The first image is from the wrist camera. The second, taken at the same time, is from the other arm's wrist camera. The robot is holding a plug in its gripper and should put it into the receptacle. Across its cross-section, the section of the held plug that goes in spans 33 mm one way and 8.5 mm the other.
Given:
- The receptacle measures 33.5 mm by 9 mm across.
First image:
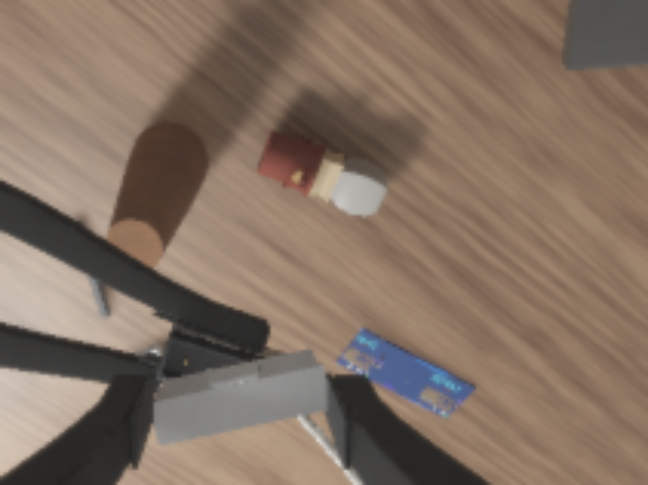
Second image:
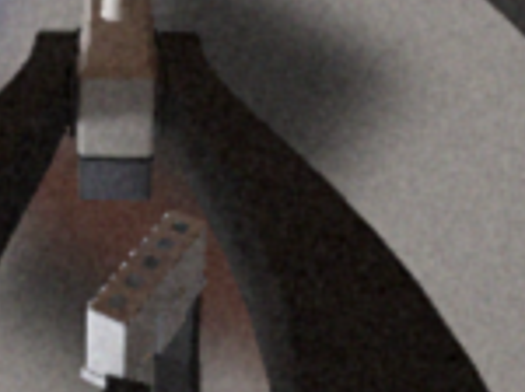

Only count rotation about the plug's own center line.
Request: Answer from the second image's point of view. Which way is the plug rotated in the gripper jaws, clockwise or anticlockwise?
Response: Clockwise
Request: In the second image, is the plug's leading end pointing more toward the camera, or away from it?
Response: Toward
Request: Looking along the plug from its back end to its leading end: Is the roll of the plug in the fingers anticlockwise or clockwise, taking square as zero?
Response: Anticlockwise
